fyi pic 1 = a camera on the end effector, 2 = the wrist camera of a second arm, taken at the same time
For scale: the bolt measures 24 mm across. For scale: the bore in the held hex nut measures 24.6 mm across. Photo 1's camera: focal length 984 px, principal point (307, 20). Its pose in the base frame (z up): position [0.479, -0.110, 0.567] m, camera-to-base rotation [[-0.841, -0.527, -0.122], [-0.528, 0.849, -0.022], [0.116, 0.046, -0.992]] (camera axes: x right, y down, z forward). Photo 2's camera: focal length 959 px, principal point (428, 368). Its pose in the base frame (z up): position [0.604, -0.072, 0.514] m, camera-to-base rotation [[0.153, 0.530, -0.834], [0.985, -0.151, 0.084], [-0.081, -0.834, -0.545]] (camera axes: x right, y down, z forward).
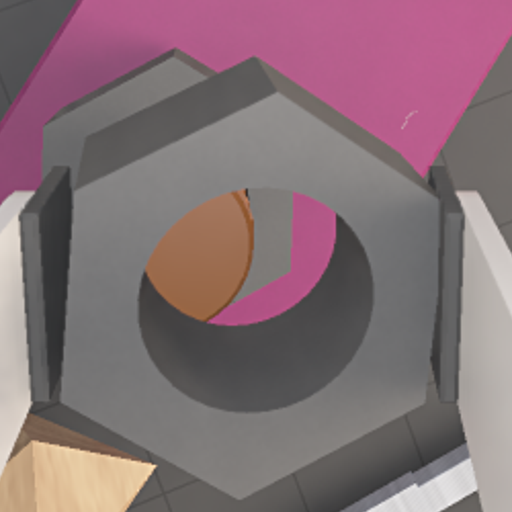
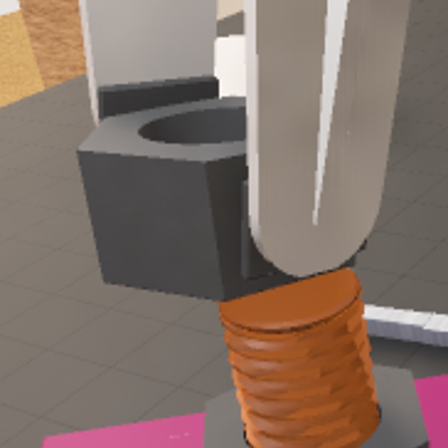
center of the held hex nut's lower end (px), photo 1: (238, 231)
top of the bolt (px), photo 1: (164, 247)
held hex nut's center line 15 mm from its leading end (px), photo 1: (252, 280)
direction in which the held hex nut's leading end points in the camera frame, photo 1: [-0.16, -0.15, 0.98]
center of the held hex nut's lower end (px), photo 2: (236, 250)
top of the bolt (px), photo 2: (288, 288)
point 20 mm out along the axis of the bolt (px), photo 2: (267, 171)
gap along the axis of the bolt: 5 mm
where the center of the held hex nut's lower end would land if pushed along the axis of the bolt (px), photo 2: (242, 277)
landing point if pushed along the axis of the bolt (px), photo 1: (237, 221)

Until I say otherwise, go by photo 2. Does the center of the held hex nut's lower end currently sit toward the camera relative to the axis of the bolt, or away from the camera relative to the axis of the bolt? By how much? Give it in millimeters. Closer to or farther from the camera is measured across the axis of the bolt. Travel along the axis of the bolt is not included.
7 mm away

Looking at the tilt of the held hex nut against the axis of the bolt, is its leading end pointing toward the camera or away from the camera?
toward

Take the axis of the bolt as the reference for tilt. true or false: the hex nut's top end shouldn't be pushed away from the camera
true

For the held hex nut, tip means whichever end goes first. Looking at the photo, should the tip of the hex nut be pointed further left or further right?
It should be pointed further right.

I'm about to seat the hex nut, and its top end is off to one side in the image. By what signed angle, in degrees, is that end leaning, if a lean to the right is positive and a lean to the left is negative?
3.9°

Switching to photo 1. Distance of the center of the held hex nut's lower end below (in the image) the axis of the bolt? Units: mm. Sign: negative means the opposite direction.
-3

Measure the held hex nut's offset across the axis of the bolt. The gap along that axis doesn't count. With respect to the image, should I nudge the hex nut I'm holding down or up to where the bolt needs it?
down

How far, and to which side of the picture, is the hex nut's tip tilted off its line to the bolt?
2.9° to the left

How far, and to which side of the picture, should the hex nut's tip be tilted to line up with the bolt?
2.9° to the right
